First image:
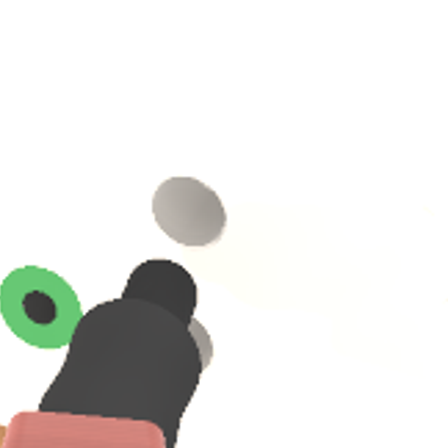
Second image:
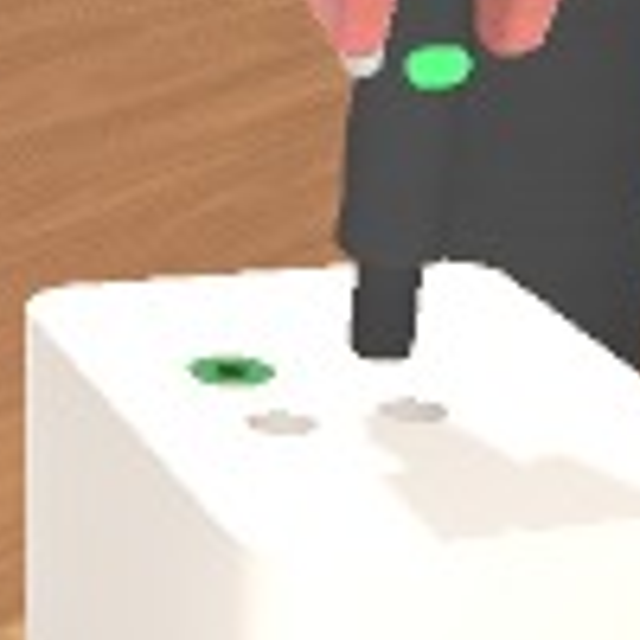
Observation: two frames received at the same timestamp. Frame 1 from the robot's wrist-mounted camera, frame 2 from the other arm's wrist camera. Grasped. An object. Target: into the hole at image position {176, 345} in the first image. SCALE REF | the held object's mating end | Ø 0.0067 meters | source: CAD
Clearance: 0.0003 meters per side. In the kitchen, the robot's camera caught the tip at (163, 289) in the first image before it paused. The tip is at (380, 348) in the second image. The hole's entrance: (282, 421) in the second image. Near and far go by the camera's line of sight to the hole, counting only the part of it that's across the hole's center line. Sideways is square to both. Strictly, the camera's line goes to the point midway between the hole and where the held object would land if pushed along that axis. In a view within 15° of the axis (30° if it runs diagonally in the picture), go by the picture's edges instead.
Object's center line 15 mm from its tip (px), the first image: (127, 378)
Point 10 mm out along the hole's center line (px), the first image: (142, 399)
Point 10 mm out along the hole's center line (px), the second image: (287, 328)
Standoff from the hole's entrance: 7 mm
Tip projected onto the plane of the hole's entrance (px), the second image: (376, 413)
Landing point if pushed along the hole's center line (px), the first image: (187, 254)

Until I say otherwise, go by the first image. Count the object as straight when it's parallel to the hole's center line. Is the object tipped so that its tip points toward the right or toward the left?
Its tip points toward the left.

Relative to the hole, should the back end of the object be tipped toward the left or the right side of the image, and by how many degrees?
Toward the left side, 6.3 degrees

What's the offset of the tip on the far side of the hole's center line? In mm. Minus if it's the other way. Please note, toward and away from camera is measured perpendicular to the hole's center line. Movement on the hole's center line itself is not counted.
-9

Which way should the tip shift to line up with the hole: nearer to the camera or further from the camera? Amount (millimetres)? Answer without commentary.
Further, 9 mm

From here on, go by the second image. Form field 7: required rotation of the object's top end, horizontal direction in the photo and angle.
Left, 2.4°

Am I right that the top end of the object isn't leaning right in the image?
No
